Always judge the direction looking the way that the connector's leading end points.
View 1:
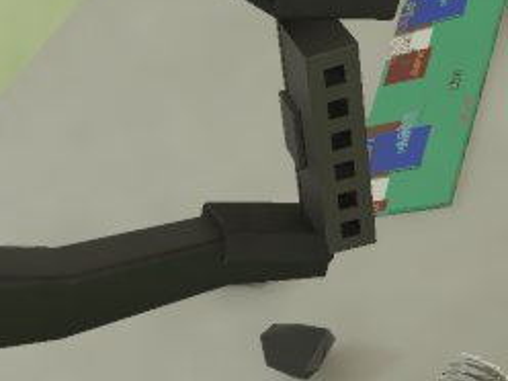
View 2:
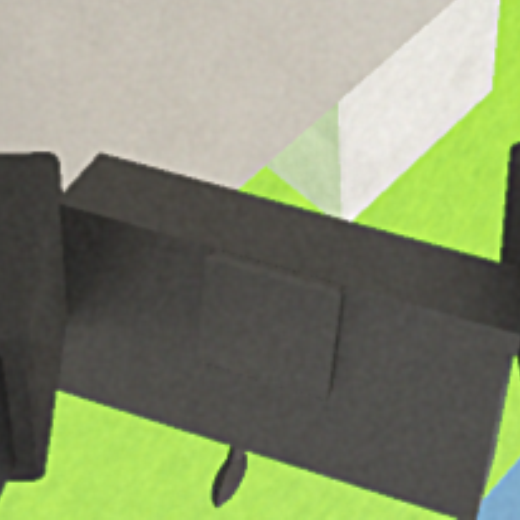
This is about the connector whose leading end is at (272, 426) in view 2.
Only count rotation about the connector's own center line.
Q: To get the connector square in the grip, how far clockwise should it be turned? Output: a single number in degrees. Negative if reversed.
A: -20
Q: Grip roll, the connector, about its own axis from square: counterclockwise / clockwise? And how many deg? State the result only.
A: 20° clockwise
